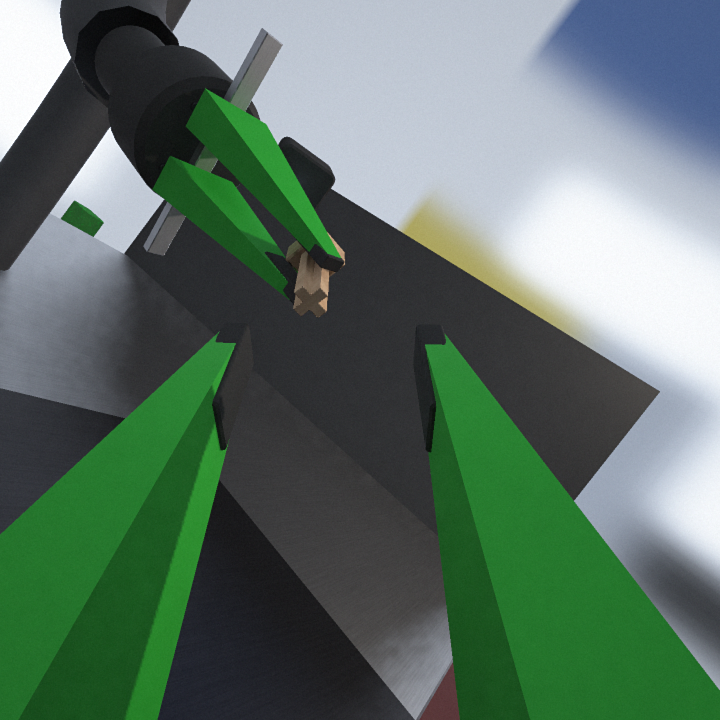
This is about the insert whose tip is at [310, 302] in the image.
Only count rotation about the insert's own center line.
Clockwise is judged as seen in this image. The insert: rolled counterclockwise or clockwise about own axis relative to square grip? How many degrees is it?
15° clockwise

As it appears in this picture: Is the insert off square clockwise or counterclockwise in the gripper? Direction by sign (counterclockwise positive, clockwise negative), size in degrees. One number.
-15

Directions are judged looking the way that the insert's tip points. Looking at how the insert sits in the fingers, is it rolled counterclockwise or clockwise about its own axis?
counterclockwise
